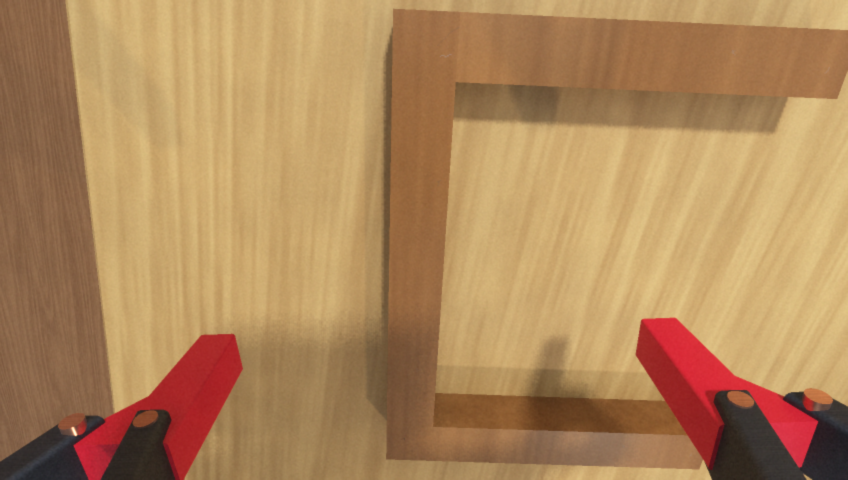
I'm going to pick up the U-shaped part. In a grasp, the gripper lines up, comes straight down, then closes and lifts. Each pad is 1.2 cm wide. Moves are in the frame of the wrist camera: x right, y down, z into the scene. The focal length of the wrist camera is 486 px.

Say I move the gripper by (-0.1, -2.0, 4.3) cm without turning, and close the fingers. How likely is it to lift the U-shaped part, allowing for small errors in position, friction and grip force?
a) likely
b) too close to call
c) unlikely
b
